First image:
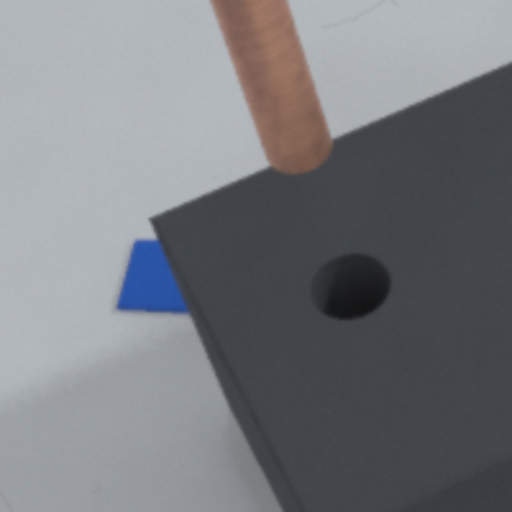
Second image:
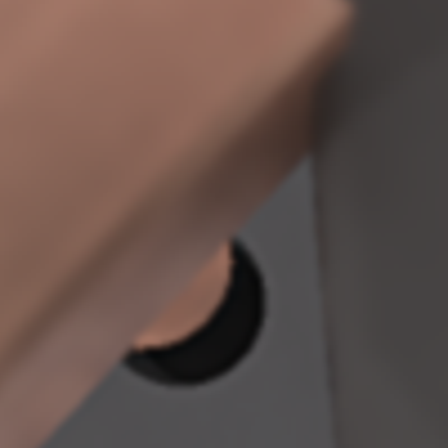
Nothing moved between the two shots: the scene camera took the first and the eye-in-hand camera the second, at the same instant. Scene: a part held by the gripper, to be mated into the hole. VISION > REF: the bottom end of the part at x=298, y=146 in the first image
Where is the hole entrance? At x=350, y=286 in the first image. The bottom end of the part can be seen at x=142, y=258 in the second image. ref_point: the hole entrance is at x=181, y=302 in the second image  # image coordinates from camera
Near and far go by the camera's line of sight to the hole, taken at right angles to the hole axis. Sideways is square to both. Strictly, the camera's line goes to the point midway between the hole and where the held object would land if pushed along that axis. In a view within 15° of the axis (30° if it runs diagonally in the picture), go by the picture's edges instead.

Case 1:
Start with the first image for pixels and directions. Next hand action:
It's lined up and straight, so push it straight in.
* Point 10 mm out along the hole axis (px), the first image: x=339, y=251
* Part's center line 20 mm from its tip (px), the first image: x=270, y=63
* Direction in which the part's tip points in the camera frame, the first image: [0.02, 0.53, 0.85]
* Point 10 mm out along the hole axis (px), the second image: x=172, y=296
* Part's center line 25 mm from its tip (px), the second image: x=98, y=225
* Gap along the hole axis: 39.0 mm
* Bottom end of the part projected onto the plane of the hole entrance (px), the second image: x=184, y=289
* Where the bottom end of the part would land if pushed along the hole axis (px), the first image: x=346, y=290
